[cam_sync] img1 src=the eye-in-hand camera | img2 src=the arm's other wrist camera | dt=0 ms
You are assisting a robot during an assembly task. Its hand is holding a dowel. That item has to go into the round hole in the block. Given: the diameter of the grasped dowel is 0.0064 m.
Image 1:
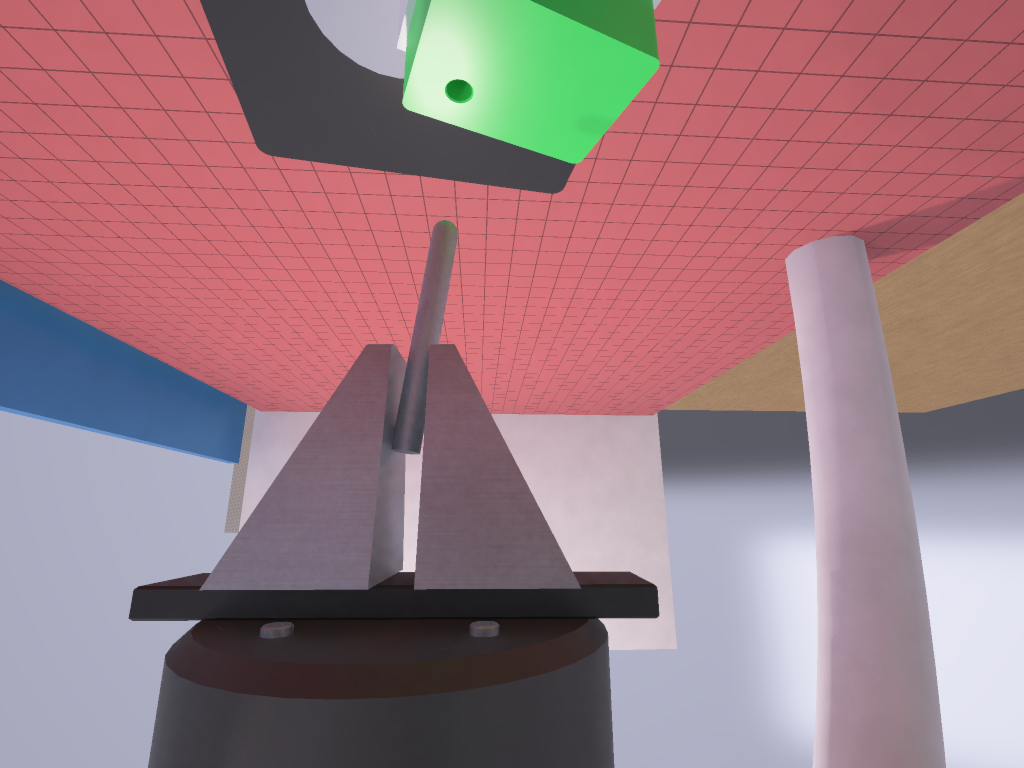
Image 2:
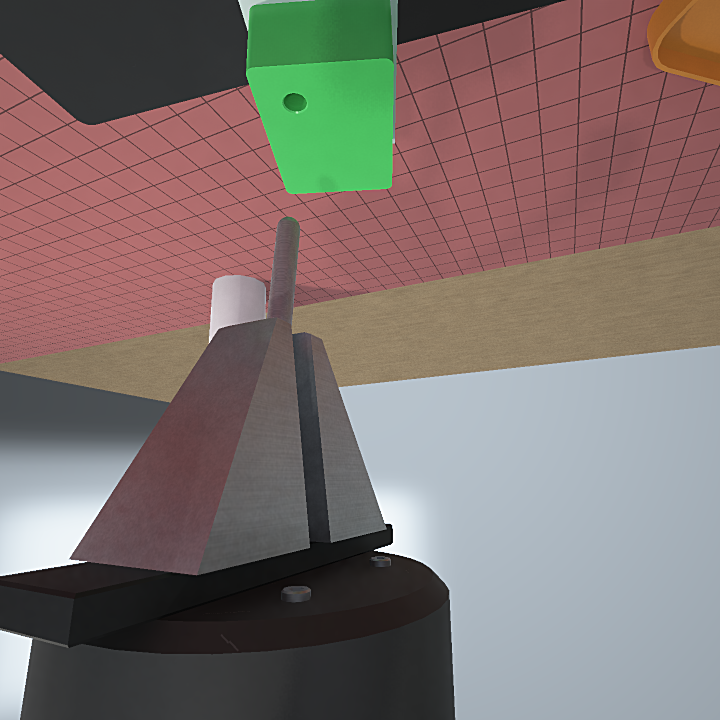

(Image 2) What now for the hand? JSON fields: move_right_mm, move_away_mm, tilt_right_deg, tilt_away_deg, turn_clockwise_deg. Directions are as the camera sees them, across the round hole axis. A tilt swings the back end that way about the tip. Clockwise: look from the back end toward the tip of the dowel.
{"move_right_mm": 1.0, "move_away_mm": 1.7, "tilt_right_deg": 4, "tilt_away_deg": 6, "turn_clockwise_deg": 0}
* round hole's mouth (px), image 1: (459, 91)
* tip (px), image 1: (447, 222)
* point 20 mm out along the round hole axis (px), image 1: (457, 153)
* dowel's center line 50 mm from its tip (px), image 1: (411, 416)
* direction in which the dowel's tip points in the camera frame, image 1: [0.12, -0.95, 0.27]
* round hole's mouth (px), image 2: (295, 103)
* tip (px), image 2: (289, 219)
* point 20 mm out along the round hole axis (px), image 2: (294, 159)
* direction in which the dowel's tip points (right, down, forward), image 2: [0.03, -0.93, 0.37]
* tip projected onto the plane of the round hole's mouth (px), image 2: (291, 98)
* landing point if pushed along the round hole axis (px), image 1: (451, 91)
